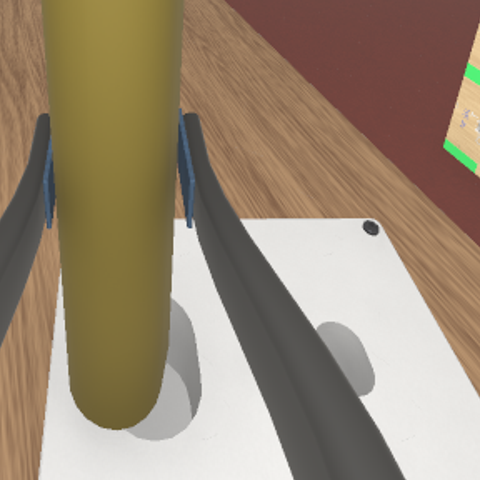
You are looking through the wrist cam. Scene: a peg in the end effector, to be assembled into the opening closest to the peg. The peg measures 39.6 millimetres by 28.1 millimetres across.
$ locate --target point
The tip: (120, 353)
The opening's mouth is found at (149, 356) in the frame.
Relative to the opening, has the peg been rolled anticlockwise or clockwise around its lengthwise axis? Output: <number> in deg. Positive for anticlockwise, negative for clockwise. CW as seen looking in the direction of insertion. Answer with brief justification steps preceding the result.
Across its tip, its midline runs from (81, 340) to (161, 367)
Matched to the opening, that would run from (78, 353) to (162, 353)
So it's rolled about 17° clockwise
=> -17
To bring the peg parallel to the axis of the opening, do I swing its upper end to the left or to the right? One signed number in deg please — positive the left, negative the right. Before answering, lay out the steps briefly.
Tip at (120, 353)
50 mm back along its center line: (119, 238)
If it were straight, that would be at (119, 238)
The difference has a component of 0.0 px to the right
At about 3.62 px/mm, that's 0.0 / 3.62 = 0.0 mm
Its upper end leans asin(0.0 / 50) = 0° that way
=> 0
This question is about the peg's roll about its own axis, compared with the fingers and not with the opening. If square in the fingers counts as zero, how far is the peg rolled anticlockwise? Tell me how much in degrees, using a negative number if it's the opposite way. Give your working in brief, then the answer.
Across its tip, its midline runs from (81, 340) to (161, 367)
Square in the fingers, that would run from (78, 353) to (162, 353)
So it's rolled about 17° clockwise
=> -17
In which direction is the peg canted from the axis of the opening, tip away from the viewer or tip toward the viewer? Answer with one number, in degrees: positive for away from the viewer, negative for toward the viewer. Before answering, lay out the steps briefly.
If it were straight, the peg would be seen about 30° from end-on
It's seen about 30° from end-on
Its upper end leans 30 - 30 = 0°
=> 0
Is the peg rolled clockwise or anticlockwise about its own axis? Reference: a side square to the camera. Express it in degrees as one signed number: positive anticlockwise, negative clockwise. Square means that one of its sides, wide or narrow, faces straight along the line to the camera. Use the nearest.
-17
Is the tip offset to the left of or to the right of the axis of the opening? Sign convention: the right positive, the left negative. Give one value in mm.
-9.1
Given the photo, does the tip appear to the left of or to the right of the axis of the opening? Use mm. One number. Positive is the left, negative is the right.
9.1
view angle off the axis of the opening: 30°
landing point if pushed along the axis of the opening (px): (120, 354)
